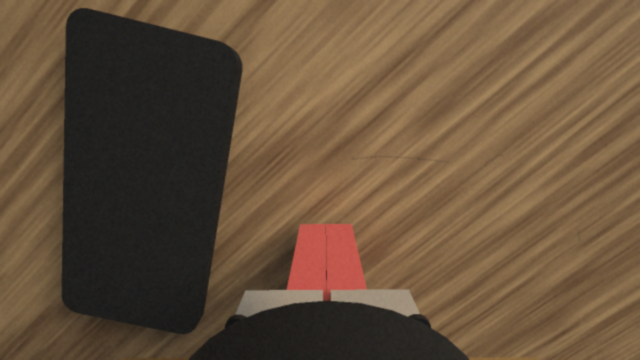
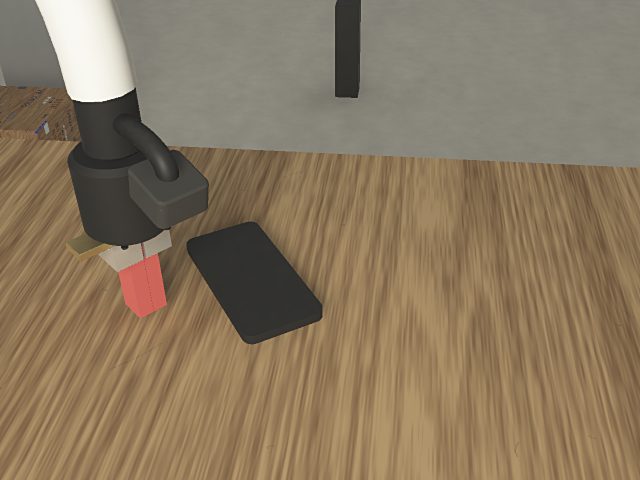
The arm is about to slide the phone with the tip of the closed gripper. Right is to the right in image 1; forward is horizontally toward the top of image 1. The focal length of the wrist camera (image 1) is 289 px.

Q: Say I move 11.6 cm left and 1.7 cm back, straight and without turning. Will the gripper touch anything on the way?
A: Yes.
